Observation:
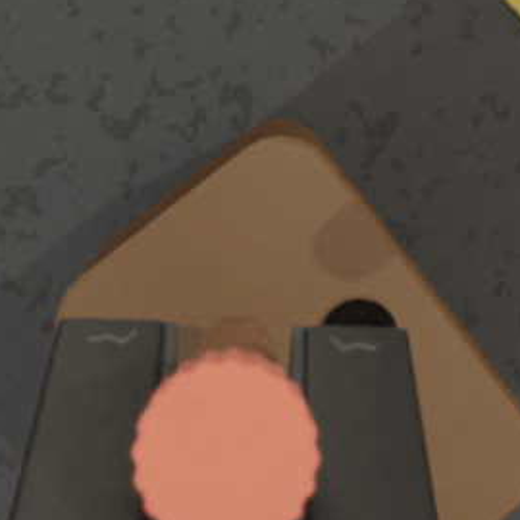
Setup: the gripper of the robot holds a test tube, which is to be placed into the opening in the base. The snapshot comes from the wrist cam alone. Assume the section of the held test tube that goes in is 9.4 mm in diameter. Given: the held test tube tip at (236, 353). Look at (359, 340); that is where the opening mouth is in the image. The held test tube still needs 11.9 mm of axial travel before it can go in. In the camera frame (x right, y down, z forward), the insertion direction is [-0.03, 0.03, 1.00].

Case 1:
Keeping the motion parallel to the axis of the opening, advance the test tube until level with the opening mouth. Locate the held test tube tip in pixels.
(238, 332)
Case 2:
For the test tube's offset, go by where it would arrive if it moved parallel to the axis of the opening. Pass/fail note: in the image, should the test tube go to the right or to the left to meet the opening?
To the right
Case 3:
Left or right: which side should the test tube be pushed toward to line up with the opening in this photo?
right
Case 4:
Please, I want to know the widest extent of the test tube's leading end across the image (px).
70 px
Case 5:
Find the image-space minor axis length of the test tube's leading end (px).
67 px
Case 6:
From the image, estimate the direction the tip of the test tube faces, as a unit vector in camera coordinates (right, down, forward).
[-0.04, 0.19, 0.98]
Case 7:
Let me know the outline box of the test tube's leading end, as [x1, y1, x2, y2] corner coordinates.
[202, 318, 270, 388]
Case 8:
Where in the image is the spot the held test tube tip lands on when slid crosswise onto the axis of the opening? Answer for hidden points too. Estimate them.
(366, 362)
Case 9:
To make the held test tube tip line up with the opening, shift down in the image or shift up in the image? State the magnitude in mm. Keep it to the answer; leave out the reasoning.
Down, 1.2 mm
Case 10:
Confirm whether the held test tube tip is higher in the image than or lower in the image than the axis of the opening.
Higher
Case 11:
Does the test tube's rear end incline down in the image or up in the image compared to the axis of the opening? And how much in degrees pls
Up, 9°
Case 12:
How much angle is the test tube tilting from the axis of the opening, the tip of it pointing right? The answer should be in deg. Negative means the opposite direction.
-1
